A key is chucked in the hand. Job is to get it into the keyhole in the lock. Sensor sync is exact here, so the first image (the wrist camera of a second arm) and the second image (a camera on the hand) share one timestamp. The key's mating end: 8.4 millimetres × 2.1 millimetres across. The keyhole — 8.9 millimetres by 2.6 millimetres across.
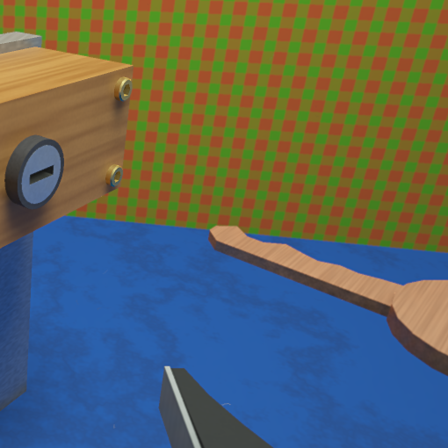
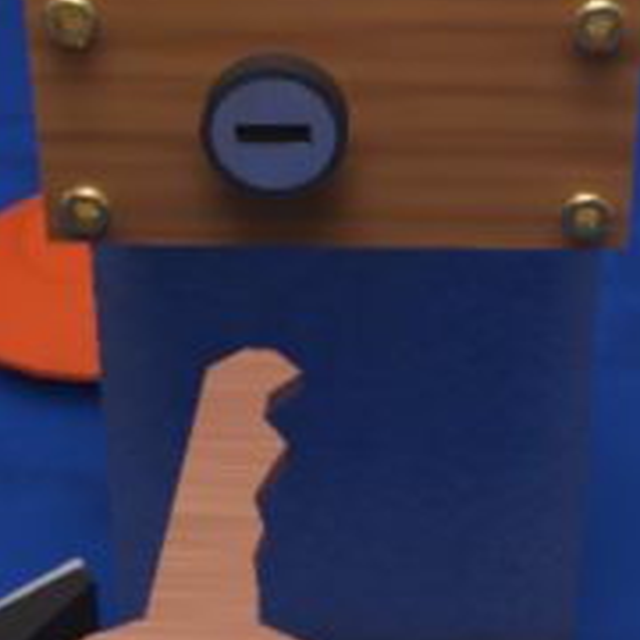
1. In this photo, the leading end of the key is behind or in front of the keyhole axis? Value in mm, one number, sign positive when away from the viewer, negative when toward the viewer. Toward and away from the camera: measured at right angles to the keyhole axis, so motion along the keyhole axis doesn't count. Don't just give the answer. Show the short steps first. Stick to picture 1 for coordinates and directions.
Picture 1: tip at (211, 232), keyhole at (41, 174)
Picture 2: tip at (259, 359), keyhole at (273, 134)
Let g be the gap along the axis, d the offset away from picture 1's camera, and s the offset downward in picture 1
s ≈ -0.5 mm
In picture 1 it looks 35.5 mm out along the axis: 0.82 g + 0.58 d = 35.5
In picture 2 it looks 1.9 mm across the axis (right is positive): 0.95 d - 0.32 s = 1.9
Solving: g = 42.0 mm, d = 1.8 mm
Answer: 1.8
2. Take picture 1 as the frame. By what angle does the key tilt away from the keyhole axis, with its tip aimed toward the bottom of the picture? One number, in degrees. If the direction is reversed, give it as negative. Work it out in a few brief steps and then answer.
Tip at (211, 232)
30 mm back along its center line: (378, 294)
If it were straight, that would be at (380, 292)
The difference has a component of 3.0 px toward the bottom of the picture
At about 6.01 px/mm, that's 3.0 / 6.01 = 0.5 mm
Its rear end leans asin(0.5 / 30) = 1° that way, so its tip points toward the top of the picture
Answer: -1
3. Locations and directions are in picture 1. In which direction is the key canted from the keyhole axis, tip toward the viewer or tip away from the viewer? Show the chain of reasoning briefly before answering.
If it were straight, the key would be seen about 71° from end-on
It's seen about 69° from end-on
Its rear end leans 71 - 69 = 2° toward the viewer, so its tip points away from the viewer
Answer: away
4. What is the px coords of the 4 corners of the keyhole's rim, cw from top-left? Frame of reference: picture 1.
(29, 174), (53, 164), (53, 174), (29, 185)
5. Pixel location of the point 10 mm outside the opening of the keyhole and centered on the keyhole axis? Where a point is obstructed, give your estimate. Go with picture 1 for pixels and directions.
(75, 186)
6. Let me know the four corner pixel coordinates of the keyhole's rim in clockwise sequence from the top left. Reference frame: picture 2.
(235, 124), (311, 125), (312, 144), (235, 144)
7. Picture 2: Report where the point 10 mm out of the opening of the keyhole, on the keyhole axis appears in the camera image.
(266, 177)
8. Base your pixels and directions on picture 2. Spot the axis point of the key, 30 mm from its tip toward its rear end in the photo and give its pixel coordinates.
(208, 609)
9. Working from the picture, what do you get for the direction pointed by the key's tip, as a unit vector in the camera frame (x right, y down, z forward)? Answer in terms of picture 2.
[0.04, -0.39, 0.92]
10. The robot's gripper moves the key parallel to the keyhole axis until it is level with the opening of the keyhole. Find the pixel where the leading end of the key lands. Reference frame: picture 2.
(289, 138)
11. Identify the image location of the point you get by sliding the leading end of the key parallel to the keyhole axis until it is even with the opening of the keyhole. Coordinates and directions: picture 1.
(46, 174)
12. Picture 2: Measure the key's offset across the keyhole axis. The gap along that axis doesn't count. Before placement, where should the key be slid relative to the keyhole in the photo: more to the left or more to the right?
It should be slid more to the left.
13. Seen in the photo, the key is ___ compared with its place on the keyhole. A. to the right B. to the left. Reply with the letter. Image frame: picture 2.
A
